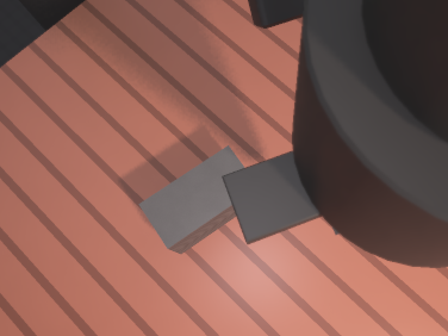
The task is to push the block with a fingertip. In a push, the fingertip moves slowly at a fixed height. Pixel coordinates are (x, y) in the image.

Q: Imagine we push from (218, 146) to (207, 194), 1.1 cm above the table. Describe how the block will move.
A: It slides, and turns clockwise by about 15° (seen from above).
